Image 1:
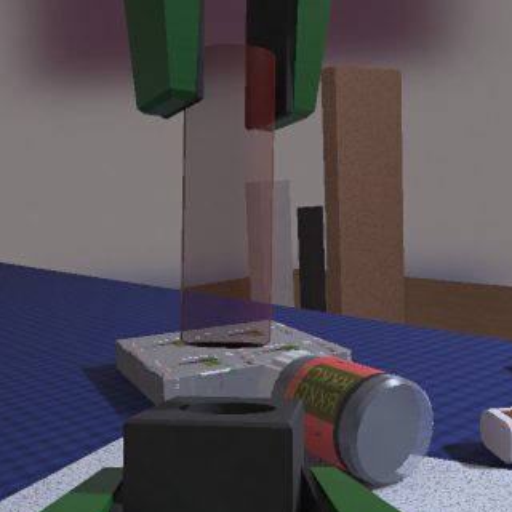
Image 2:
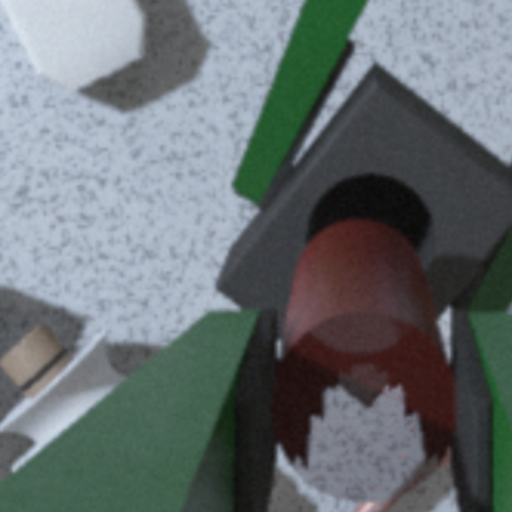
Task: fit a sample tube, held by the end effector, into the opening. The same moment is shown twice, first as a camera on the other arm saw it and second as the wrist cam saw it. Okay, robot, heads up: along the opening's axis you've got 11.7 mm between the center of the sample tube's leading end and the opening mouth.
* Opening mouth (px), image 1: (227, 407)
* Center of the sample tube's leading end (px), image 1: (225, 344)
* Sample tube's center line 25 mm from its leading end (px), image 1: (227, 215)
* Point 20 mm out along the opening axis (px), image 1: (227, 301)
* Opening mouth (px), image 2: (370, 238)
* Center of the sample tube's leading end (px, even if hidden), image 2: (359, 284)
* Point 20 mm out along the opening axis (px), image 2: (371, 273)
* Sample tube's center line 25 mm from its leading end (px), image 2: (361, 329)
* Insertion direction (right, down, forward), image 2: [0.03, 0.00, 1.00]
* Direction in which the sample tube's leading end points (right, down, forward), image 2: [0.02, 0.06, 1.00]
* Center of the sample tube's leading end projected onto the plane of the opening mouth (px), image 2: (360, 263)
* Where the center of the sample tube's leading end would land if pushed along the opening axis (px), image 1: (225, 405)
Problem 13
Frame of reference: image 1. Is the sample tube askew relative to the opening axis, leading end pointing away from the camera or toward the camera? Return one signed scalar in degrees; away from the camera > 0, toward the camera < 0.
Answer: +3
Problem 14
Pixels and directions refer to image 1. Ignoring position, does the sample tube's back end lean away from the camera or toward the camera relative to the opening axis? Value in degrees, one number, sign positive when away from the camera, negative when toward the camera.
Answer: -3
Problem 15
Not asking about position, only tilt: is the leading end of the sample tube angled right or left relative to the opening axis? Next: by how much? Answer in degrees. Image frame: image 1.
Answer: 1 degree left
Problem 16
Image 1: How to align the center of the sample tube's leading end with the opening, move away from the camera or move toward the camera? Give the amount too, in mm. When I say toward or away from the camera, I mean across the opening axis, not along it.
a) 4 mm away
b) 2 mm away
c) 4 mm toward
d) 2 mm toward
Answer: c
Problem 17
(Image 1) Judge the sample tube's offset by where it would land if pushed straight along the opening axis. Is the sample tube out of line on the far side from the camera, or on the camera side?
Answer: On the far side from the camera, 4 mm.
